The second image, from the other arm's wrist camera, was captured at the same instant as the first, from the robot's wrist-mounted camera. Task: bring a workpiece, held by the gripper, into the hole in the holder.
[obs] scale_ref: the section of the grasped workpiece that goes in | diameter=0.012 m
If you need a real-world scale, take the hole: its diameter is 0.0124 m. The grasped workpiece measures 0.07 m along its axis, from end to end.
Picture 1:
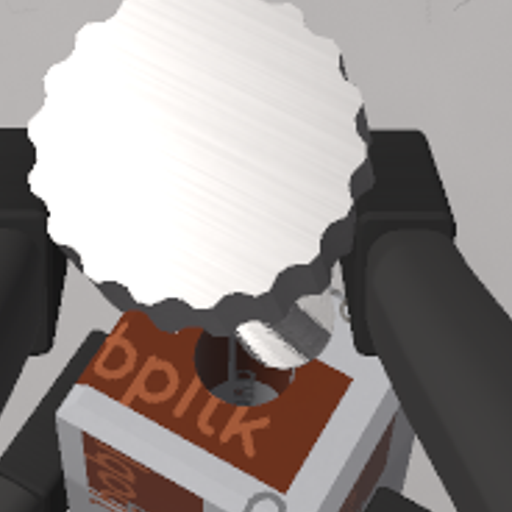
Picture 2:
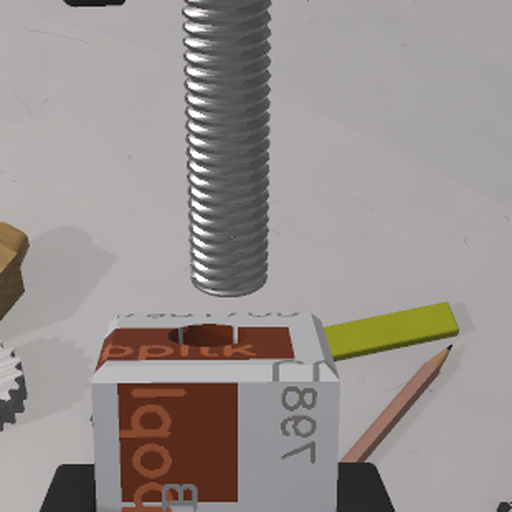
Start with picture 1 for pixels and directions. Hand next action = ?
Swing the workpiece's rear end 7 deg right and 14 deg farther from the camera, pivoting on its tip. Move the workpiece 4.4 mm left and 1.5 mm closer to the camera. Then slide it straight in.
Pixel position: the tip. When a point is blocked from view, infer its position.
(285, 320)
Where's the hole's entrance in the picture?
(245, 357)
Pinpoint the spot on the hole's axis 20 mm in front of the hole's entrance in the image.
(249, 281)
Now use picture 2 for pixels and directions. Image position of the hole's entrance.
(208, 335)
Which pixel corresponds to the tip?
(229, 279)
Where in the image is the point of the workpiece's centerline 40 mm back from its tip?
(226, 14)
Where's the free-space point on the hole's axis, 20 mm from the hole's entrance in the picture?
(206, 202)
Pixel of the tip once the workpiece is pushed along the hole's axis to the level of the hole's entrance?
(229, 328)
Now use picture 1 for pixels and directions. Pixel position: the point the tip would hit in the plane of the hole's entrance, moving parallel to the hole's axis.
(283, 348)
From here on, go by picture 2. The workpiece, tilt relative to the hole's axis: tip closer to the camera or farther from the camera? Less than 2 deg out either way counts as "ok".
Farther
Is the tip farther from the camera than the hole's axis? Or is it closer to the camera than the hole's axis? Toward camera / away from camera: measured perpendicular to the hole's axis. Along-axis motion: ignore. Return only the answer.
Farther
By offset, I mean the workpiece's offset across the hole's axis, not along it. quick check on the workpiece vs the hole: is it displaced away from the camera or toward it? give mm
away from the camera, 3.3 mm
